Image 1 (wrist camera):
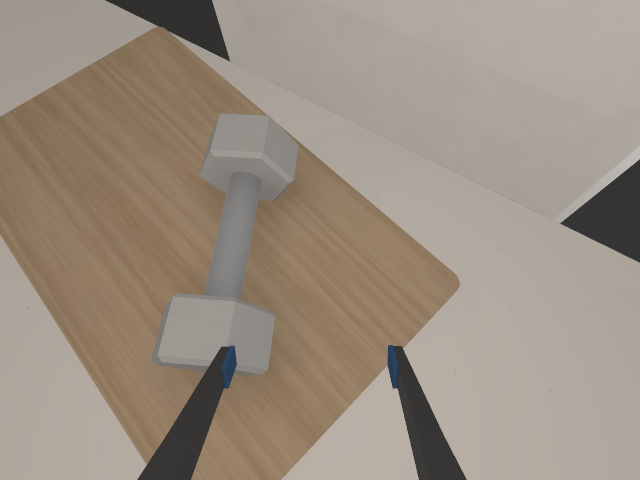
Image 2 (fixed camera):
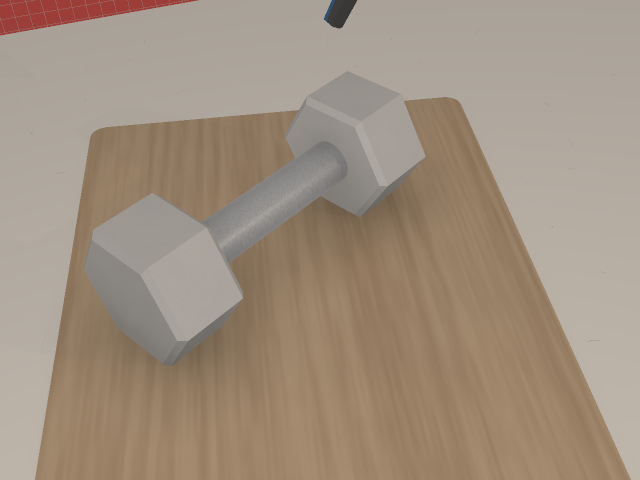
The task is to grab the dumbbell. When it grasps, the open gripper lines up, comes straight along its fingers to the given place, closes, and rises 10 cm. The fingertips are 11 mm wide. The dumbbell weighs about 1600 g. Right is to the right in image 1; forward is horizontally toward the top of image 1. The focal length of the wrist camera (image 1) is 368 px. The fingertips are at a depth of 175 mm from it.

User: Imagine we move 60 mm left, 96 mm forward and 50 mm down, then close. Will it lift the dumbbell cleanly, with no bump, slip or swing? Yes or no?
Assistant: No

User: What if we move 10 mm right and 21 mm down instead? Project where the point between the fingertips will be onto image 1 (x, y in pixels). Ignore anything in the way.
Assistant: [332, 359]

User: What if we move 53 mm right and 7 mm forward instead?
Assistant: [421, 338]

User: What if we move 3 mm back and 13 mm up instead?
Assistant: [309, 357]

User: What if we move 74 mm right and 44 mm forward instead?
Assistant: [455, 266]

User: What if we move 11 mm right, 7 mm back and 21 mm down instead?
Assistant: [333, 373]

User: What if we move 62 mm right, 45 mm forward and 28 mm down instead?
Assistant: [420, 280]

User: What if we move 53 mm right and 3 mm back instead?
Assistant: [423, 359]

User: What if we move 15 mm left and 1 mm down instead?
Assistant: [280, 354]
